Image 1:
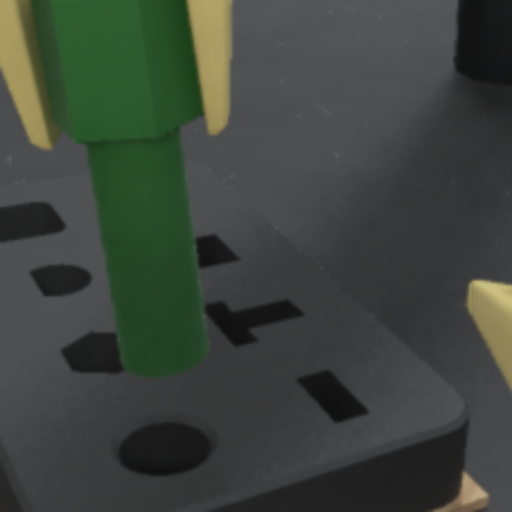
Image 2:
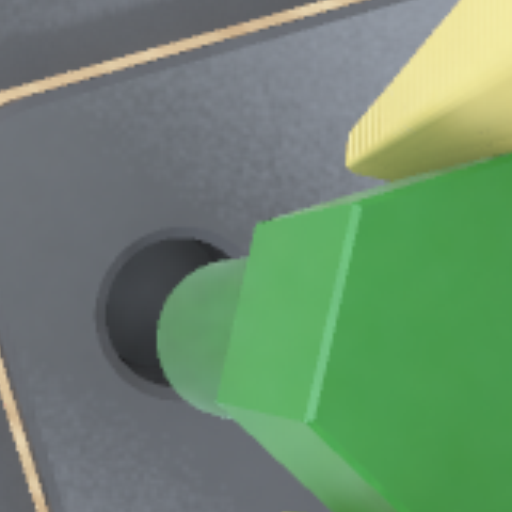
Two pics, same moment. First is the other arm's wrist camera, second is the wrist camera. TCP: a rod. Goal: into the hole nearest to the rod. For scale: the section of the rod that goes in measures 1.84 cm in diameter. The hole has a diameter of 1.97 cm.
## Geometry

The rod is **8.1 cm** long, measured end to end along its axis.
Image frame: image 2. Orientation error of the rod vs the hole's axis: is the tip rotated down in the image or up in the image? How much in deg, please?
Down, 7 deg

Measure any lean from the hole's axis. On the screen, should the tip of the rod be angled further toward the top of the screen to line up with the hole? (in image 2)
Yes

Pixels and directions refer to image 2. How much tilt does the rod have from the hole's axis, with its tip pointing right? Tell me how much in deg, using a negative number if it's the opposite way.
-1

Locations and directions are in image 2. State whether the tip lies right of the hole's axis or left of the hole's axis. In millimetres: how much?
Right, 2 mm
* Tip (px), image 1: x=165, y=353
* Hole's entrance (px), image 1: x=164, y=442
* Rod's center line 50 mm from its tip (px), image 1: x=132, y=135
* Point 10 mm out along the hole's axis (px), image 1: x=164, y=404
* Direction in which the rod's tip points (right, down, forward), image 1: [0.04, 0.93, 0.38]
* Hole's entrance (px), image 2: x=182, y=314
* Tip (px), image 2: x=233, y=338
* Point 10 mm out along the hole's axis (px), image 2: x=196, y=323
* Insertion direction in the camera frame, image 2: [-0.19, -0.15, 0.97]
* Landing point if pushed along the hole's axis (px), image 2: x=198, y=317
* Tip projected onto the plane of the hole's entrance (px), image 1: x=166, y=436

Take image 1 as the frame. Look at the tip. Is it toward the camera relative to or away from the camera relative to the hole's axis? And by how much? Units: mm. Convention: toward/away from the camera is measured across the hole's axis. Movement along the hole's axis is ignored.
Away, 2 mm

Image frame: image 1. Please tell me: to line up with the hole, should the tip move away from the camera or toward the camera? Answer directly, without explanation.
Toward
